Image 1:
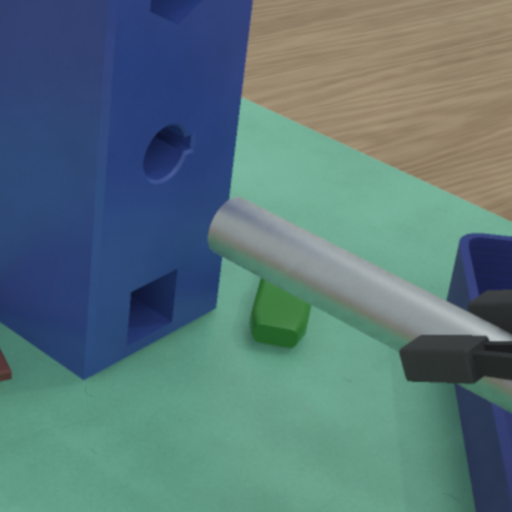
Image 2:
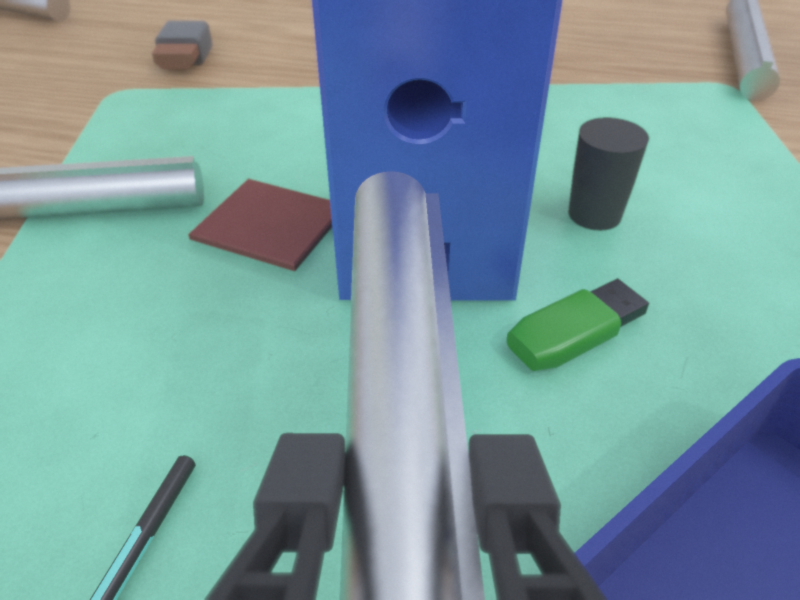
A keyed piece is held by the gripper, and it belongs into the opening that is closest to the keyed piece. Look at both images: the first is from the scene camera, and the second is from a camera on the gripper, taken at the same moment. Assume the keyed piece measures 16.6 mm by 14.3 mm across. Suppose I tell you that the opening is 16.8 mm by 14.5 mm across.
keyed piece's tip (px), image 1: (228, 225)
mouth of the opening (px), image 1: (166, 153)
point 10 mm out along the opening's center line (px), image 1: (195, 169)
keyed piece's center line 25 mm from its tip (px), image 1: (313, 269)
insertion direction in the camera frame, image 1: [-0.74, -0.39, 0.55]
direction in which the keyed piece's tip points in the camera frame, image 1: [-0.76, -0.38, 0.53]
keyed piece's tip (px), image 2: (390, 202)
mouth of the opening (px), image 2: (419, 112)
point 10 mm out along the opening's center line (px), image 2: (420, 135)
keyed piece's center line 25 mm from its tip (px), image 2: (392, 286)
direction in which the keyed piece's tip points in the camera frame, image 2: [-0.03, -0.69, 0.72]
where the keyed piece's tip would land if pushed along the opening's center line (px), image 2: (393, 133)
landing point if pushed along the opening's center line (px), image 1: (147, 180)
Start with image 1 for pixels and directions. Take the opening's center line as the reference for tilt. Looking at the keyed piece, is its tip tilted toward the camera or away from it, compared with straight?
toward
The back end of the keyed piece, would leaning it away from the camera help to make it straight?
No
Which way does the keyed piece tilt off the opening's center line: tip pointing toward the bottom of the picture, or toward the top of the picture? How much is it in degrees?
down, 1°
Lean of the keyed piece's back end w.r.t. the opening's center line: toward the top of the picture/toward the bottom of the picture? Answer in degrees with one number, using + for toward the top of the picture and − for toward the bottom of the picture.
1
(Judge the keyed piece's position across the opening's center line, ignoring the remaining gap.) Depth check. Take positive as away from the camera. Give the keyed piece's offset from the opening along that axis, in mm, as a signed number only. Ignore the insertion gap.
-1.6
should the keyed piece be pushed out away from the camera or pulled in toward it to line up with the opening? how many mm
pushed out away from the camera, 1.6 mm
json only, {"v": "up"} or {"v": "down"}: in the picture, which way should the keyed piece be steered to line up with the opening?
{"v": "up"}
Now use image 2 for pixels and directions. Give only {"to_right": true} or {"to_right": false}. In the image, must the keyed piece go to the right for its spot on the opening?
{"to_right": true}
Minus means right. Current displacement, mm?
5.9 mm
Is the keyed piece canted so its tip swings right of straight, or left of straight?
Left
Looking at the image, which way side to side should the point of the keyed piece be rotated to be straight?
Right
